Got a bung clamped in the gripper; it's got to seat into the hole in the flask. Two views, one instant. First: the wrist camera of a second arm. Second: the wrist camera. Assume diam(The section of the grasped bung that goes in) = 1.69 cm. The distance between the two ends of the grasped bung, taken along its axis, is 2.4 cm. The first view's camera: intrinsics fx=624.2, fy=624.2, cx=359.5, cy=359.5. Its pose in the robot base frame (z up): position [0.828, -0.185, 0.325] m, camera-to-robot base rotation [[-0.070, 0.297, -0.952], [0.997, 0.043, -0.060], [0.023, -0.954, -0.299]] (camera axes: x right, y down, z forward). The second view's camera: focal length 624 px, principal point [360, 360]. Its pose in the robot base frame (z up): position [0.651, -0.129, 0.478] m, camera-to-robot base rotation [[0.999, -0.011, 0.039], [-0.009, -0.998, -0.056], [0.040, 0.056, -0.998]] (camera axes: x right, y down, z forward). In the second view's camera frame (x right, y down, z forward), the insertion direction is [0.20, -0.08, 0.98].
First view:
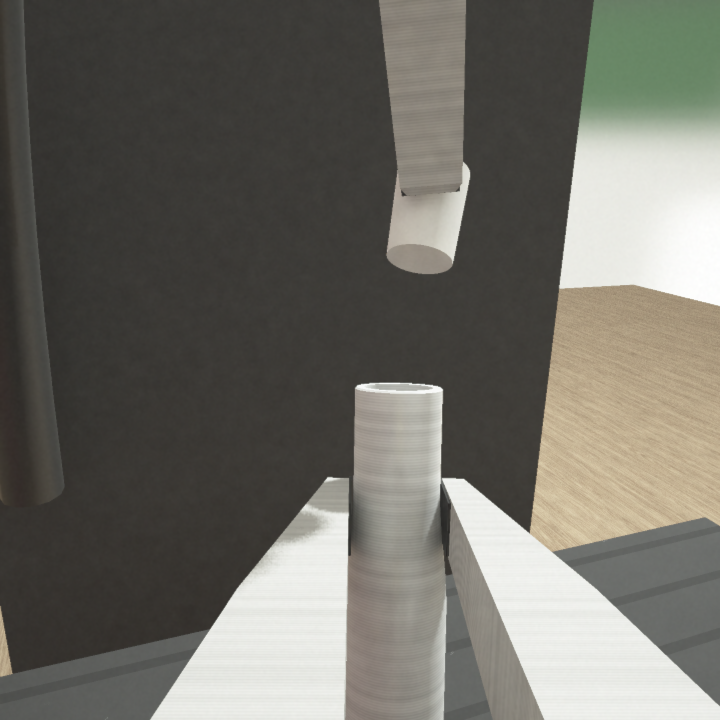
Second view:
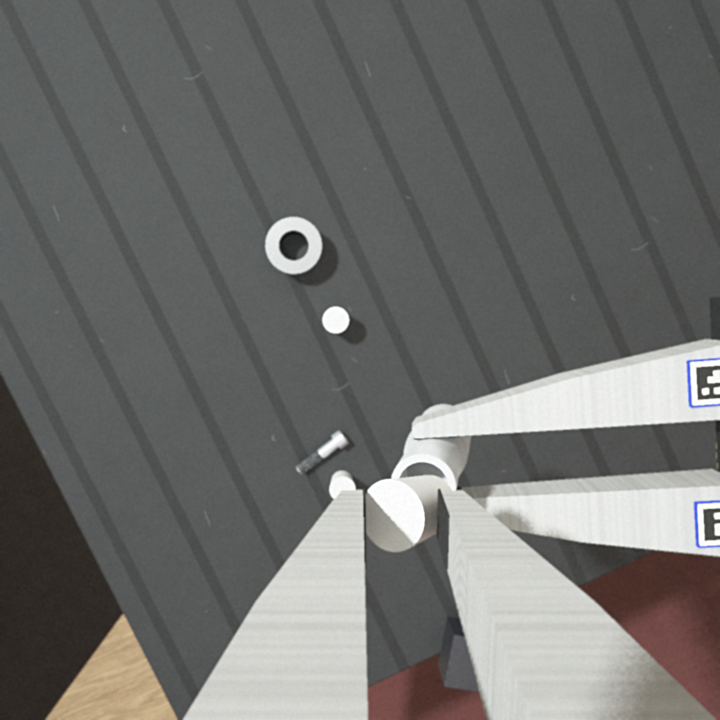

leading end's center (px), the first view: [419, 259]
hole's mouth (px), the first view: [398, 387]
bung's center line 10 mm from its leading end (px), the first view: [425, 222]
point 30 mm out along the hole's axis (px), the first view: [401, 266]
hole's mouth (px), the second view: [423, 486]
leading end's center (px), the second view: [430, 503]
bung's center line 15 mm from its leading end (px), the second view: [407, 510]
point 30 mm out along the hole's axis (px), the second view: [412, 515]
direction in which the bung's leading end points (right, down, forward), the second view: [0.51, 0.06, 0.86]
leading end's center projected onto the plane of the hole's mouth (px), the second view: [439, 475]
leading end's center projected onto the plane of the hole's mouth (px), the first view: [416, 389]
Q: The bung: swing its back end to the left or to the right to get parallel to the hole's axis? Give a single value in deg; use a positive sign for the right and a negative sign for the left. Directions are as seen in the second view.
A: +21
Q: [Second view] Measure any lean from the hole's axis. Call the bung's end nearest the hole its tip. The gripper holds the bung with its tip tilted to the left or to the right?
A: The tip is tilted to the right.
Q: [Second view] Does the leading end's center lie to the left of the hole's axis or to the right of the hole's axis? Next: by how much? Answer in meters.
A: right, 0.004 m
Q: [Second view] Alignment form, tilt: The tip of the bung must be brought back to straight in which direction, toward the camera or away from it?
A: The tip must be brought back 2° toward the camera.
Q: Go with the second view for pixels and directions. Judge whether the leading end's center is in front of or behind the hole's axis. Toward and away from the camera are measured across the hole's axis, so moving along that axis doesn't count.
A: in front
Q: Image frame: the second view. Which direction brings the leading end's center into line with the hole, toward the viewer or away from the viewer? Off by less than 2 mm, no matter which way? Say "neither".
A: away
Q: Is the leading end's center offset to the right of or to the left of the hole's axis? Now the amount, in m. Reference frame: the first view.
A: right, 0.004 m
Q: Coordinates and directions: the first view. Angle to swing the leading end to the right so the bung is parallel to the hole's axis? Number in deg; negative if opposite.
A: +8
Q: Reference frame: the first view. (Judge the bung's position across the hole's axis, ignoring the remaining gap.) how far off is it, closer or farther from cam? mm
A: closer, 5 mm
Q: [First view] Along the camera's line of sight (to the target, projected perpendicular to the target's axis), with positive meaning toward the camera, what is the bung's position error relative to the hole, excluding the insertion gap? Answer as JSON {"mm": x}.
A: {"mm": 5}
